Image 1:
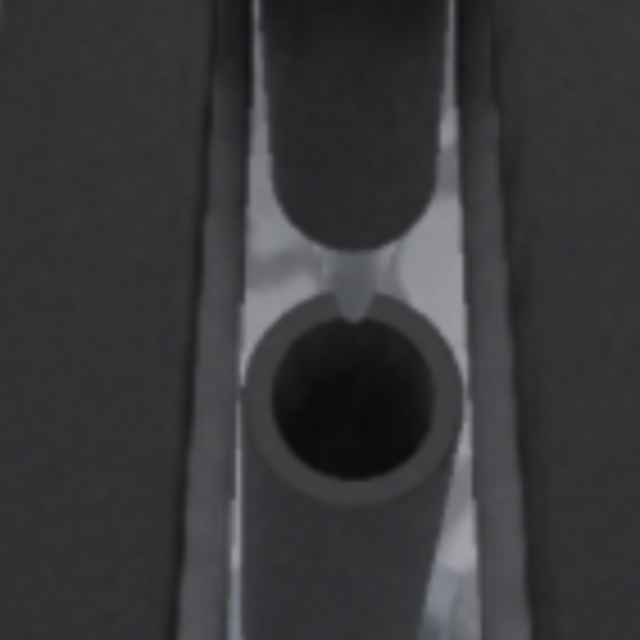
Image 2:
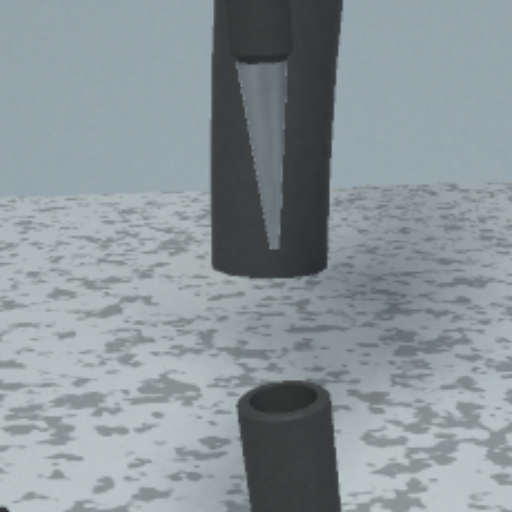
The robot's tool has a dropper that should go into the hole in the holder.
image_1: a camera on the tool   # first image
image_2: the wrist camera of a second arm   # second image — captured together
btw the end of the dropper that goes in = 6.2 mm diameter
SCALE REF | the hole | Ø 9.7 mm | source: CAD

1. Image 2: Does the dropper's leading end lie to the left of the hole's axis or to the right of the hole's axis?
right
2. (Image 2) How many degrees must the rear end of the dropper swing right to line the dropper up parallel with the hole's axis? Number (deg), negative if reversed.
-2.5
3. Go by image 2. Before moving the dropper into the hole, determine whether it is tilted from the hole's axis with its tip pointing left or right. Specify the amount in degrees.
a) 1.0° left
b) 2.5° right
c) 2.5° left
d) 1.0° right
c
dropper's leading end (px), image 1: (354, 309)
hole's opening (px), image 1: (353, 397)
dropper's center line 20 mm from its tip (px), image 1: (354, 197)
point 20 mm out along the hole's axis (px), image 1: (364, 292)
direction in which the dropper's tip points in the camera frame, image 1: [0.00, 0.48, 0.88]
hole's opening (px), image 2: (283, 398)
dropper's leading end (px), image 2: (274, 248)
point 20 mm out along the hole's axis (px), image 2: (267, 258)
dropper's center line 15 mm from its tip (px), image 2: (266, 130)
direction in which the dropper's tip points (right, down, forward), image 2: [0.04, 0.89, 0.46]
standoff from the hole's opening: 21 mm
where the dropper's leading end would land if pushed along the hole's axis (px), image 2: (291, 395)
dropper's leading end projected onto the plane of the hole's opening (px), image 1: (343, 418)
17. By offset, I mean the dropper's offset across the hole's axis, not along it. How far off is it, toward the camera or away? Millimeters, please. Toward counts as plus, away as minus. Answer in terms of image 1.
+1 mm
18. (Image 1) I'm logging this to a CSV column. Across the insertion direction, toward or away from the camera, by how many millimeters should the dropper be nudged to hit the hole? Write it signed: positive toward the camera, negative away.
-1
